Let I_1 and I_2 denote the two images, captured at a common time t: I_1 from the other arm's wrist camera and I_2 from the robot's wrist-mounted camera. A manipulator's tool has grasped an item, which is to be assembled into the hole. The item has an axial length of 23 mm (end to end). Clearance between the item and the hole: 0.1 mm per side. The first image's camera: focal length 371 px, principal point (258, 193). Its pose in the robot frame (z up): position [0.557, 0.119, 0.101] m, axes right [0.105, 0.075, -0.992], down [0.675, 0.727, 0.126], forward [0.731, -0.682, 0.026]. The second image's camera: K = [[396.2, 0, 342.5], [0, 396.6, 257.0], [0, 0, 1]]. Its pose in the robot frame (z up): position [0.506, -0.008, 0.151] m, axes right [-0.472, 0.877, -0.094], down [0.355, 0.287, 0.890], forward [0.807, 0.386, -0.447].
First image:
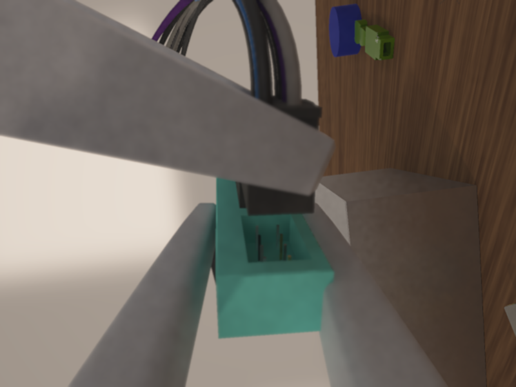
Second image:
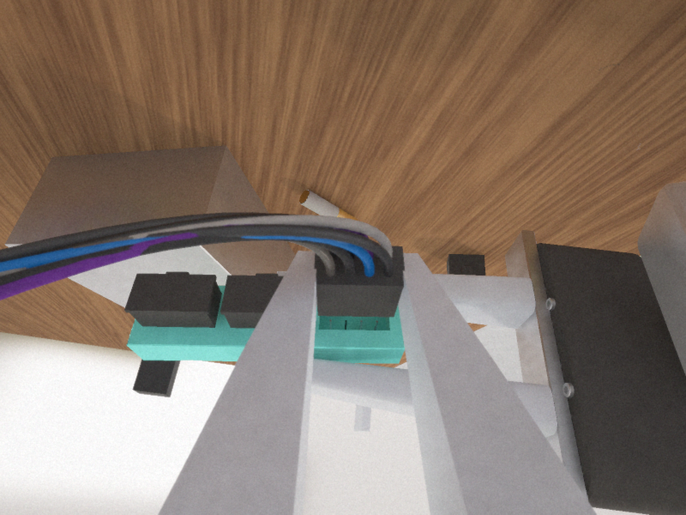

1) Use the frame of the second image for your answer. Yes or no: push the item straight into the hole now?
Yes. It's lined up and straight, so guide it straight in.
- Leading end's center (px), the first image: (272, 194)
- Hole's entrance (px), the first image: (271, 234)
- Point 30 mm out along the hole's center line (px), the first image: (273, 118)
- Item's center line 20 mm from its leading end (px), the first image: (273, 113)
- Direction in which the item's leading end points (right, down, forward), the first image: [0.00, 0.94, 0.33]
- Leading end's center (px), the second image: (355, 298)
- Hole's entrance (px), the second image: (353, 312)
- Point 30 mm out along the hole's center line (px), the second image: (358, 271)
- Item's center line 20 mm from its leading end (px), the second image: (359, 269)
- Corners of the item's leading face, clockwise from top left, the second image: (319, 280), (391, 282), (393, 317), (317, 316)
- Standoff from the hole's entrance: 11.2 mm
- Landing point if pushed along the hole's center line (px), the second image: (354, 312)
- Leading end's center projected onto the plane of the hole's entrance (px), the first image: (271, 234)
